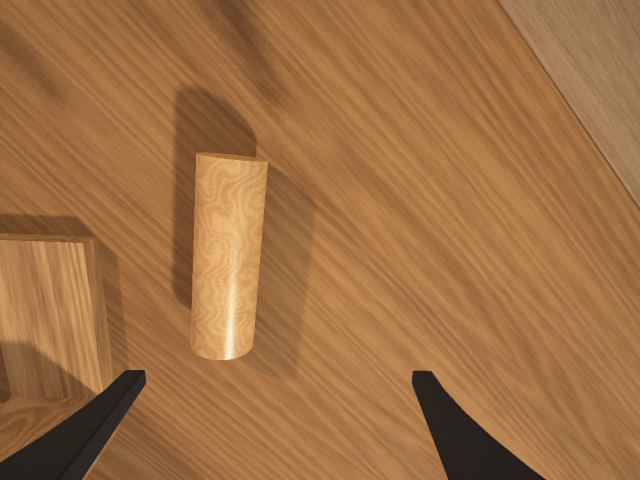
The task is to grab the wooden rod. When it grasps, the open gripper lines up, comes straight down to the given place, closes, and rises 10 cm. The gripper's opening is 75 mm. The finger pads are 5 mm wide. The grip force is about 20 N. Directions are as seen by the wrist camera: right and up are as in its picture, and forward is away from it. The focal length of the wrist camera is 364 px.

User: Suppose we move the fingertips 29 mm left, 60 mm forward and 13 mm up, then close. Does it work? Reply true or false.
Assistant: true

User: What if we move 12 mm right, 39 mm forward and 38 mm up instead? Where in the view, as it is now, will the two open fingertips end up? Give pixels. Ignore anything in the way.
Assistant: [225, 239] and [417, 241]

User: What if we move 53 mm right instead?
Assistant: [335, 376] and [599, 377]
